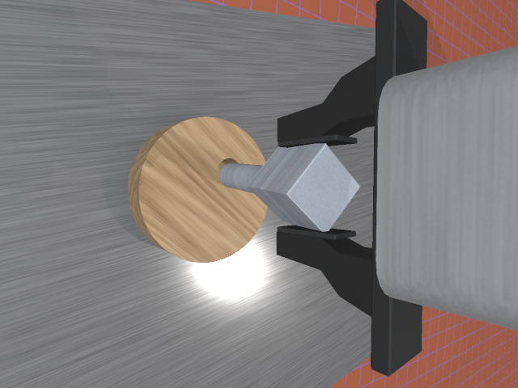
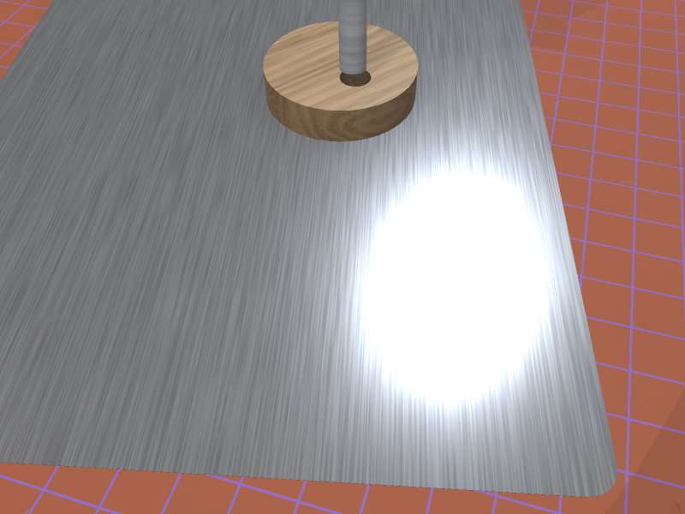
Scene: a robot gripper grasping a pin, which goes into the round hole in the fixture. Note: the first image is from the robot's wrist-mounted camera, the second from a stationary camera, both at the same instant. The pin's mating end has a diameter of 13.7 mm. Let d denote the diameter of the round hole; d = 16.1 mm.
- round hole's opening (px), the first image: (229, 172)
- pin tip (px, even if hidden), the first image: (229, 175)
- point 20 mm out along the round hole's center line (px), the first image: (249, 172)
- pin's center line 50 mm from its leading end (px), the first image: (274, 182)
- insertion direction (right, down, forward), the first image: [-0.59, -0.06, 0.81]
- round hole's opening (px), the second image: (355, 77)
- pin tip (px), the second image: (353, 71)
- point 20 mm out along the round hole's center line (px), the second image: (355, 42)
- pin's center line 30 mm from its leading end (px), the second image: (352, 13)
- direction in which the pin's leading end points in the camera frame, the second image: [0.02, 0.76, 0.65]
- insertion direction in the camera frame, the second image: [0.00, 0.65, 0.76]
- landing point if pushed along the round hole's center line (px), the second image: (353, 75)
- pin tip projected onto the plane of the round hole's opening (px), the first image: (227, 175)

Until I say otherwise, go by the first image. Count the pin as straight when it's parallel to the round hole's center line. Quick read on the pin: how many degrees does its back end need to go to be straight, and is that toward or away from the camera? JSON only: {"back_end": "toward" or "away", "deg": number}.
{"back_end": "away", "deg": 8}

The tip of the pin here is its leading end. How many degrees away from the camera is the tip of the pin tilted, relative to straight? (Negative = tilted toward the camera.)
8°

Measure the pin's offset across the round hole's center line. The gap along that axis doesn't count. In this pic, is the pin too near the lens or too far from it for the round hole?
Too near

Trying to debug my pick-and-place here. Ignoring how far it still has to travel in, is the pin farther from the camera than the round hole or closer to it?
Closer

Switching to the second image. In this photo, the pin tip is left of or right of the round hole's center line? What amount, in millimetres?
left, 1.2 mm

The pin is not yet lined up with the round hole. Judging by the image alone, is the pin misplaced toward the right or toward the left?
Toward the left
